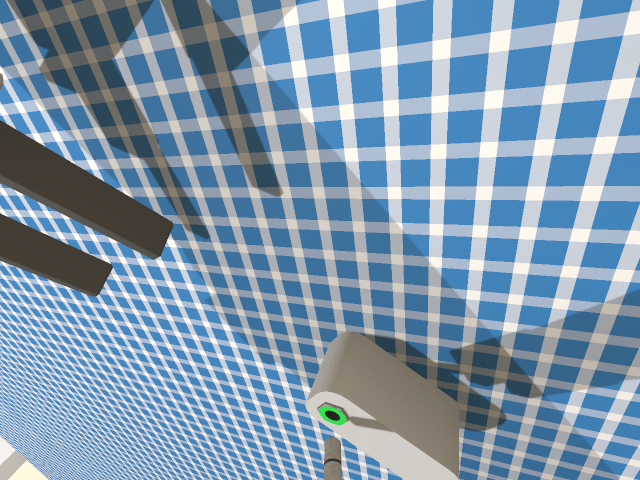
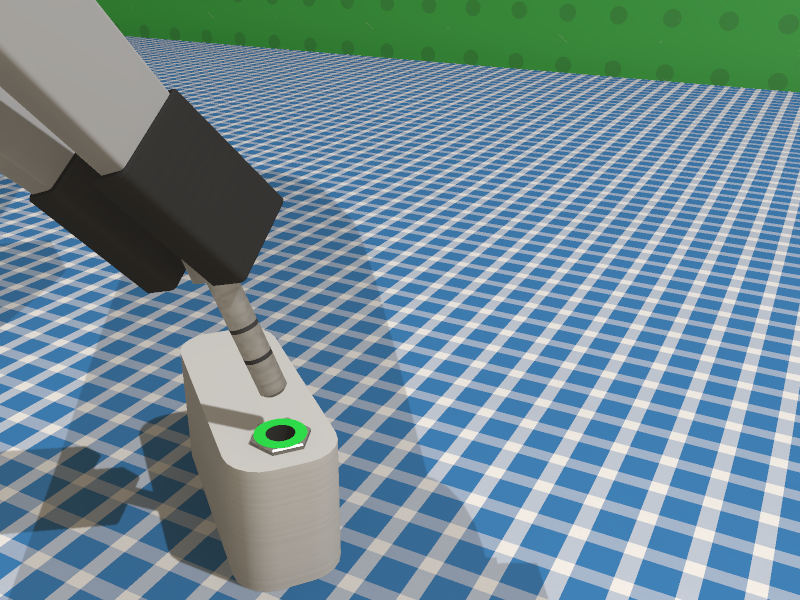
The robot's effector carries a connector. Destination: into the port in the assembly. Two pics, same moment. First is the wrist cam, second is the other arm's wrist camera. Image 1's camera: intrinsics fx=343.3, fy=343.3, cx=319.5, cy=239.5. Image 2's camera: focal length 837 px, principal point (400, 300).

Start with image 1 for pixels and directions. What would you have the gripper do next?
Swing the connector's rear end 16° to the left and 13° further from the camera, pivoting on its tip. Move the connector 3.0 mm to the left and 1.5 mm nearer to the camera. Then guide it straight in.
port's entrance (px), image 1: (332, 415)
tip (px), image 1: (332, 441)
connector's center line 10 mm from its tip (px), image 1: (332, 466)
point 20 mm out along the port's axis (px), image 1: (315, 466)
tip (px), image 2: (275, 392)
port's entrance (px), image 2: (280, 433)
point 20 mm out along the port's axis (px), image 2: (275, 352)
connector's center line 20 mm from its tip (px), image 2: (237, 313)
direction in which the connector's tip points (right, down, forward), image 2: [0.34, 0.87, 0.35]
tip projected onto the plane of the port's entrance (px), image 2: (277, 425)
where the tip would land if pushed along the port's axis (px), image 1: (338, 420)
